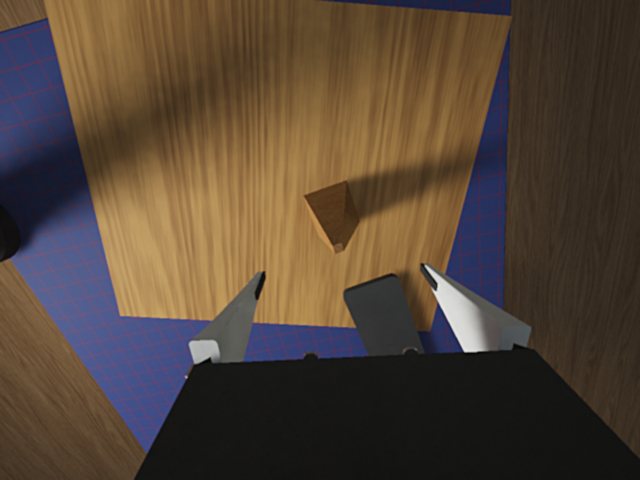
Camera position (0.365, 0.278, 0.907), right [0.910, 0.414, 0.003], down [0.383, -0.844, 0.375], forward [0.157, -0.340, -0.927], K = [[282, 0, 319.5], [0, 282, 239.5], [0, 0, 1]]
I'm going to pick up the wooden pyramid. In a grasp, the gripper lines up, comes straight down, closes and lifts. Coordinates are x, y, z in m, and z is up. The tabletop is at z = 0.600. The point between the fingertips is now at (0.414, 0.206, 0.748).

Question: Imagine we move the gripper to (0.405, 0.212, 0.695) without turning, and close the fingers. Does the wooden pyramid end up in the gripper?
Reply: No

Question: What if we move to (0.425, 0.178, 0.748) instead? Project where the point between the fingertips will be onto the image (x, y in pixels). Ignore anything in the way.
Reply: (339, 310)

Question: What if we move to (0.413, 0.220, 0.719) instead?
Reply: (347, 235)

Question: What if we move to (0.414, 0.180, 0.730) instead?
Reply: (324, 288)

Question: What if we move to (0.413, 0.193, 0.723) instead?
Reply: (331, 268)
